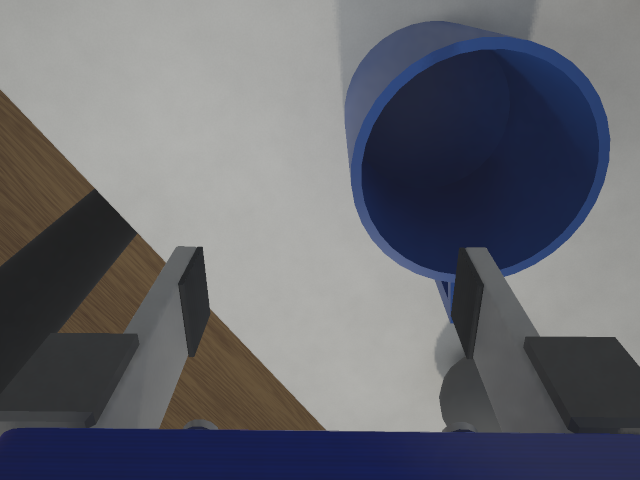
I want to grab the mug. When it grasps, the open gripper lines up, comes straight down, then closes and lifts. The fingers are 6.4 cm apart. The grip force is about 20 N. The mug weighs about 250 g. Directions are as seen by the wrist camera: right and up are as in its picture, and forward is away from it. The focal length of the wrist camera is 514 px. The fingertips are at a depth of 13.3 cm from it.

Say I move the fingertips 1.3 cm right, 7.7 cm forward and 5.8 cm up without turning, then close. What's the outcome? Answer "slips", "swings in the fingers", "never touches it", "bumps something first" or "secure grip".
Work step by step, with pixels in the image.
Open fingertips: (281, 123) and (437, 123)
Their height above the table: 5.2 cm
Way in: clear.
The fingers overlap it by 4.5 cm from their tips.
Width at the pads: 0.6 cm
Once gripped, the pads press on it head-on.
Weight: about 250 g
Center of mass: (444, 145), 4.2 cm horizontally from the middle of where it's gripped
The pads can hold that.
Answer: secure grip

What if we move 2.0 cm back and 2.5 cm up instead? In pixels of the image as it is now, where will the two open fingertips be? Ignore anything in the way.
(187, 175) and (478, 175)
